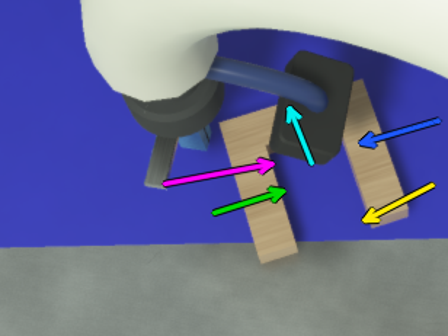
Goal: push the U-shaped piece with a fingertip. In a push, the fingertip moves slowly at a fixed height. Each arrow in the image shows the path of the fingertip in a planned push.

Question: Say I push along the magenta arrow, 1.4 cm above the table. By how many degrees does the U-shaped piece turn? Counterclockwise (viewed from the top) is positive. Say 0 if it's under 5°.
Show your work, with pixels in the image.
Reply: The push goes from (164, 183) to (271, 164).
In the image, it goes mostly right.
The center of mass is at (309, 159).
The push's line passes through the center of mass.
Pushing right, through the center of mass, slides it with almost no turn.
Answer: 0
